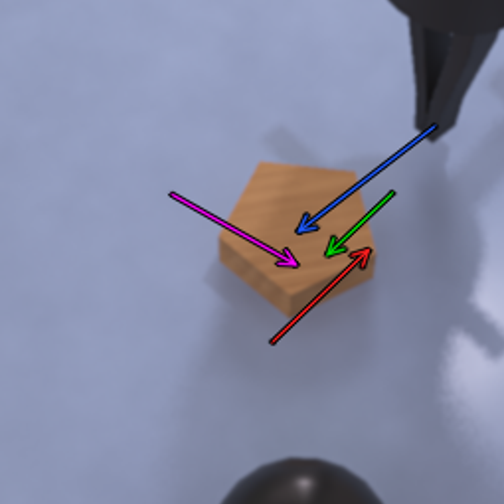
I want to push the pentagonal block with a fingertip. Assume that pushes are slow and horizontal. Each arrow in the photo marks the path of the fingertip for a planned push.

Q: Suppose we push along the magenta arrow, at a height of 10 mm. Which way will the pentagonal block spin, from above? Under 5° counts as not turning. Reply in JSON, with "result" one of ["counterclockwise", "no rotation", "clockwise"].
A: {"result": "counterclockwise"}
